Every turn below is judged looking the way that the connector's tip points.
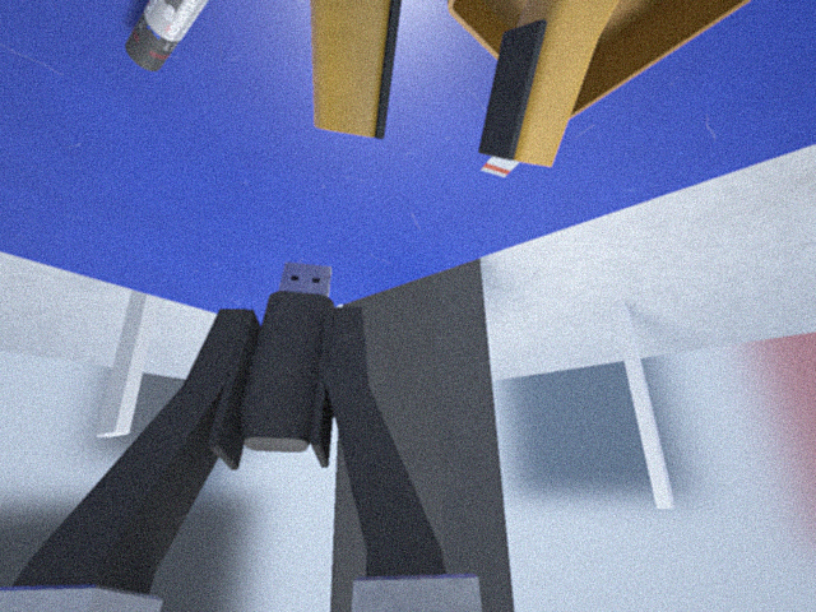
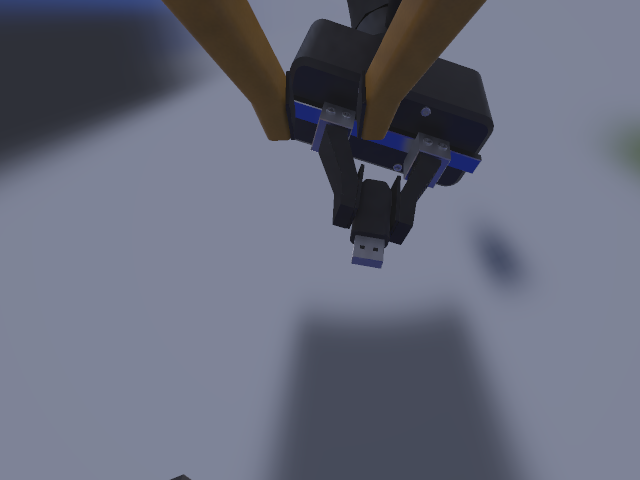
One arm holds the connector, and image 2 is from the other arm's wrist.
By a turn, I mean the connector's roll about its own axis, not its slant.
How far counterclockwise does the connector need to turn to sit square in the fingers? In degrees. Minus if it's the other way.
10
